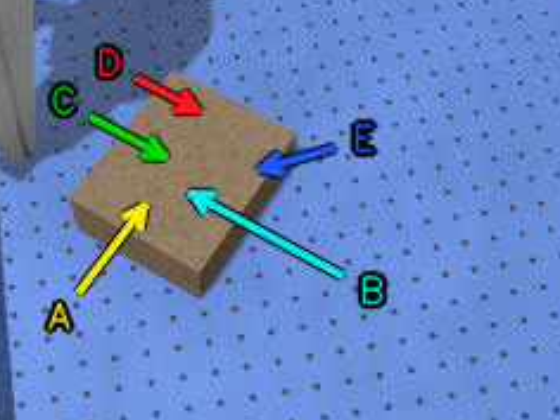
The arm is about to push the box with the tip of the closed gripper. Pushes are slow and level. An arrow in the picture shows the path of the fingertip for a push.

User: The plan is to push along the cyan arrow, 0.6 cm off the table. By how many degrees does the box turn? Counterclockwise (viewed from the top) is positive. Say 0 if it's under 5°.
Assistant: 0
